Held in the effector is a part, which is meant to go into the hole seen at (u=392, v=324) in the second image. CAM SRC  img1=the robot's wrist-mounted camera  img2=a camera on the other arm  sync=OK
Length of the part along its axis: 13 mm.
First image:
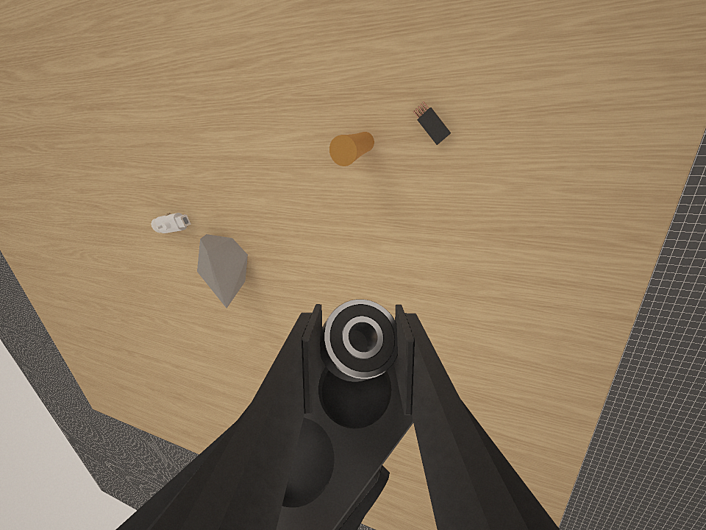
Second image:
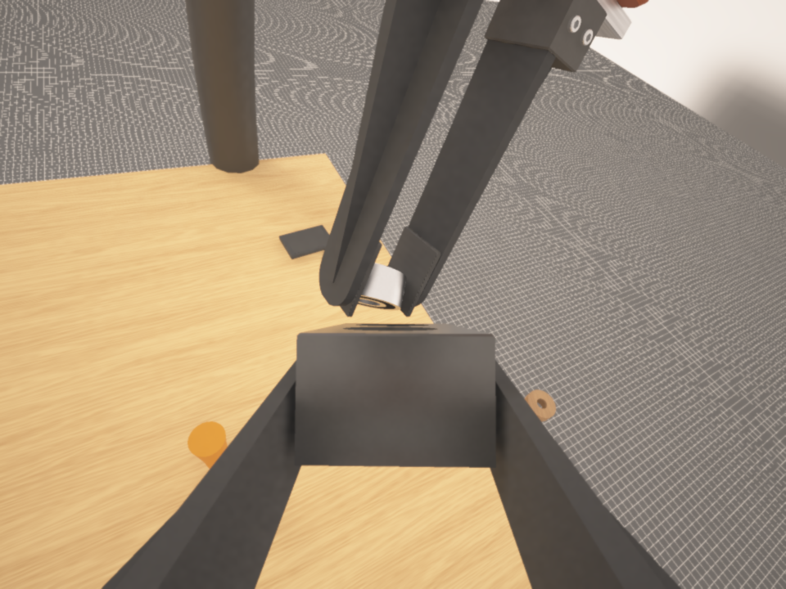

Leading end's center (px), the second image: [368, 302]
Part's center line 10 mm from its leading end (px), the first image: [361, 338]
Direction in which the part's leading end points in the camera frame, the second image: [-0.20, 0.96, -0.19]
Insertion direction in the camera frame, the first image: [0.02, 0.40, 0.91]
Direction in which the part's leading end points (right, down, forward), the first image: [-0.22, 0.38, 0.90]
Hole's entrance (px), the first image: [354, 388]
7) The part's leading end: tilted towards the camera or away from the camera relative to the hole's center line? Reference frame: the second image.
Towards
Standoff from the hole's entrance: 8.3 mm
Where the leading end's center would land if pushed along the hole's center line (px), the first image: [354, 347]
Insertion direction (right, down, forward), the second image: [-0.01, 1.00, -0.05]
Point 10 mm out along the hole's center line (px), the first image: [354, 385]
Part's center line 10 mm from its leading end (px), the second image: [373, 277]
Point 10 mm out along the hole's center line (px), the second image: [392, 296]
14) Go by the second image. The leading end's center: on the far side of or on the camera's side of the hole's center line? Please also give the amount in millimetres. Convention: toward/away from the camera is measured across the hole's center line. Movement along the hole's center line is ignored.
Far side, 11.1 mm
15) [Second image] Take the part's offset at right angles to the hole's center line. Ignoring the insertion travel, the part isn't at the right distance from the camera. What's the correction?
Bring it closer to the camera.
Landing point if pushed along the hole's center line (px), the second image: [368, 323]
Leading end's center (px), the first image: [354, 343]
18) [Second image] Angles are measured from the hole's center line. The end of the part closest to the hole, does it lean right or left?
It leans left.
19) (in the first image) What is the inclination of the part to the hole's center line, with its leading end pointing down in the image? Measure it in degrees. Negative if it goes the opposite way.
-1
